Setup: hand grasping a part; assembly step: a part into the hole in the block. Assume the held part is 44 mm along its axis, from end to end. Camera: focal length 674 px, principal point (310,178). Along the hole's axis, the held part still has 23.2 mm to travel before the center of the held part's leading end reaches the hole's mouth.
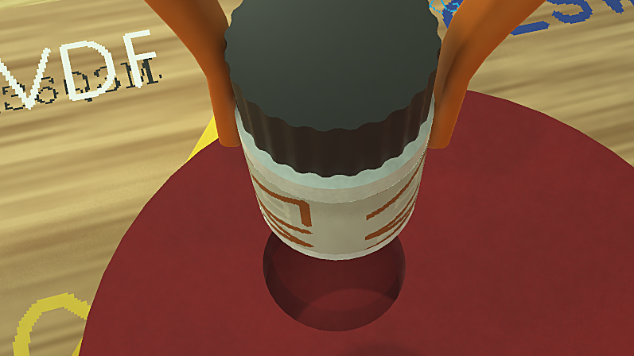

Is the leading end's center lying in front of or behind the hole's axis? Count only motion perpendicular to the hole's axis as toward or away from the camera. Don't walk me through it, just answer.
behind
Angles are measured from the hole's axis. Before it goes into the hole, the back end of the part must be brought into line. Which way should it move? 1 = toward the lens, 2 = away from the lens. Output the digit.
2
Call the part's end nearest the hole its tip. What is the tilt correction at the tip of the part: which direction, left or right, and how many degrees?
Left, 3°
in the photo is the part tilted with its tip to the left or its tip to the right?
right
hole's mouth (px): (334,261)
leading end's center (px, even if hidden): (336,189)
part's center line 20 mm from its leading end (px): (334,134)
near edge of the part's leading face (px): (331,253)
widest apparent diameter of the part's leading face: 136 px
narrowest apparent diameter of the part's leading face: 121 px
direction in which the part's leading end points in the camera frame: [0.05, 0.46, 0.89]
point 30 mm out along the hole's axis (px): (340,192)
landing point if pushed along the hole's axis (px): (332,242)
